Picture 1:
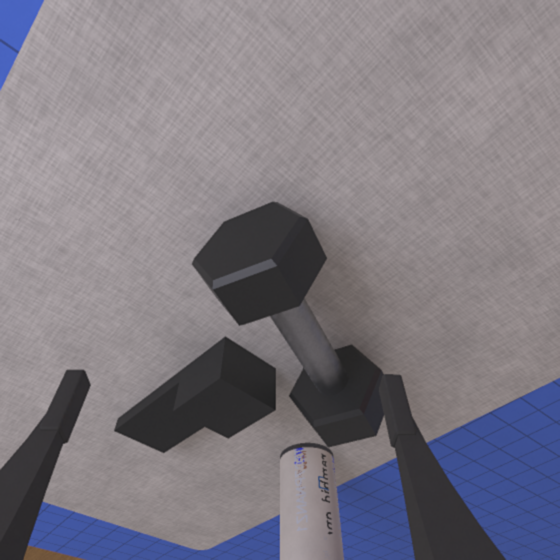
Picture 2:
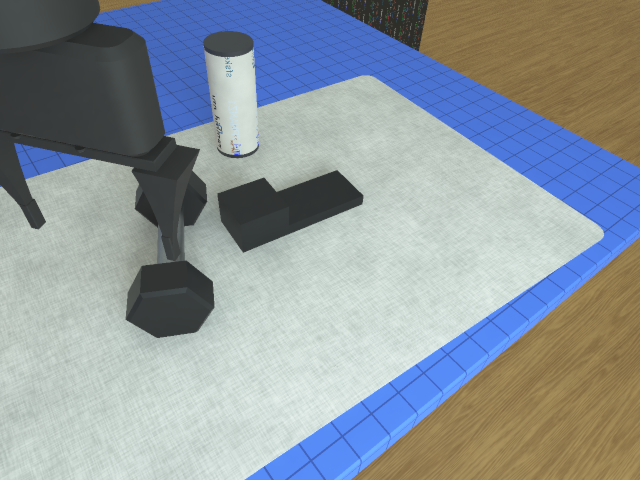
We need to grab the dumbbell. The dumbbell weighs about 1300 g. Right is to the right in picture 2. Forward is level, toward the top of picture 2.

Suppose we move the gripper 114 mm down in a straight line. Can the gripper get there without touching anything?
Yes.
